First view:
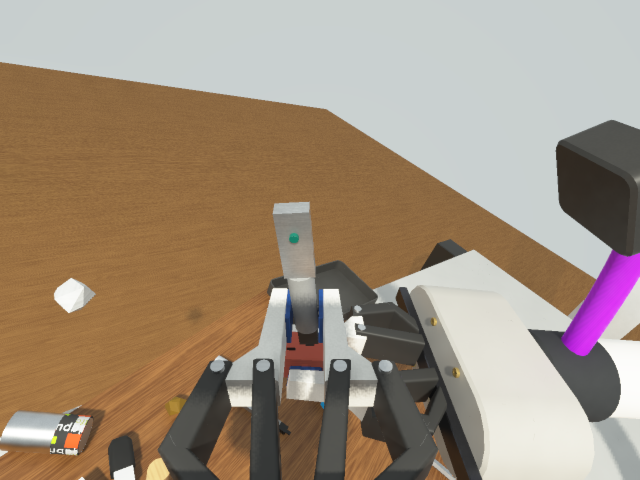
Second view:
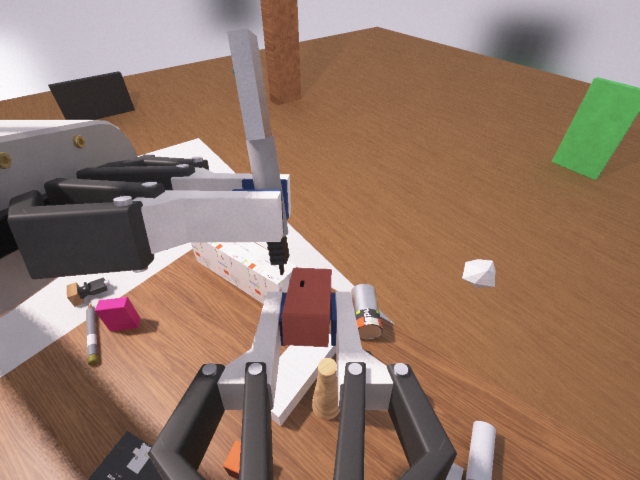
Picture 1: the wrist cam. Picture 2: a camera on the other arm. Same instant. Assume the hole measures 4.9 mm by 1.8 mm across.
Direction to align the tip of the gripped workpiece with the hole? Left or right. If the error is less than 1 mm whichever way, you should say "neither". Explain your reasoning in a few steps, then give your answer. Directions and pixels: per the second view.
Leading end at (282, 273), hole at (302, 283)
Gap along the axis ≈ 11.5 mm
Pushed straight in, it lands at (283, 296)
Its miss has a component of 18.8 px left
Scale that way ≈ 2.43 px/mm
Offset = 18.8 / 2.43 = 7.7 mm
=> right
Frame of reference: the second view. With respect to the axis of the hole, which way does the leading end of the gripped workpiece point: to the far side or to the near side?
near side
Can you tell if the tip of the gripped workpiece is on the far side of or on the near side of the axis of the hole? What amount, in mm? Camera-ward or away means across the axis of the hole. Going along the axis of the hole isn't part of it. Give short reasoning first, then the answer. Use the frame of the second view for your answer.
The second view: leading end at (282, 273), hole at (302, 283)
The first view: leading end at (310, 344), hole at (291, 348)
Let g be the gap along the axis, d the offset away from the second view's camera, and s the offset to the right in the second view
s ≈ -7.7 mm
In the second view it looks 4.3 mm out along the axis: 0.81 g + 0.59 d + 0.02 s = 4.3
In the first view it looks 9.0 mm across the axis (right is positive): -0.99 d - 0.12 s = 9.0
Solving: g = 11.4 mm, d = -8.2 mm
=> near side, 8.2 mm
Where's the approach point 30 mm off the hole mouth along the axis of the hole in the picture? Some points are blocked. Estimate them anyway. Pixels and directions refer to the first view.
(292, 306)
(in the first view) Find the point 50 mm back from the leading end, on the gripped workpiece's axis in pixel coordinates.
(300, 272)
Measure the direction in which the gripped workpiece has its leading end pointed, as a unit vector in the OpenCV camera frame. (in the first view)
[0.06, 0.76, 0.65]
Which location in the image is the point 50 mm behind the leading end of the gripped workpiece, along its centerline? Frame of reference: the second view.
(260, 139)
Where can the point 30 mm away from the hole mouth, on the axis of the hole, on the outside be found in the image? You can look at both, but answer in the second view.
(300, 219)
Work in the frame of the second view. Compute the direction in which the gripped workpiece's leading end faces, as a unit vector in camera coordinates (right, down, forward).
[0.11, 0.93, 0.35]
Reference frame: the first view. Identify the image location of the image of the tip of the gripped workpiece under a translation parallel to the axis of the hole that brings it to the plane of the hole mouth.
(308, 360)
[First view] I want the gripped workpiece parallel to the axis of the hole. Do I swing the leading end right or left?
left
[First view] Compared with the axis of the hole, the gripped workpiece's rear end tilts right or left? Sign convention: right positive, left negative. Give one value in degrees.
-8
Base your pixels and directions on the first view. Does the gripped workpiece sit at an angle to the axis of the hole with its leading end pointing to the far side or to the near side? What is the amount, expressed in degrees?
far side, 7°
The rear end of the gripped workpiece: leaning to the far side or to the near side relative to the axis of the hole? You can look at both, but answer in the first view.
near side
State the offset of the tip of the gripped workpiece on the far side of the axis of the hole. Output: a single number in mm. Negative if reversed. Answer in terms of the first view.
-6.3
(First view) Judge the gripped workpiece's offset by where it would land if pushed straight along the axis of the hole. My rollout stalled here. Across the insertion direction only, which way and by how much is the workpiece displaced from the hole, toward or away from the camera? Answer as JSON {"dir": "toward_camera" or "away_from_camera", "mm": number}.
{"dir": "toward_camera", "mm": 6.3}
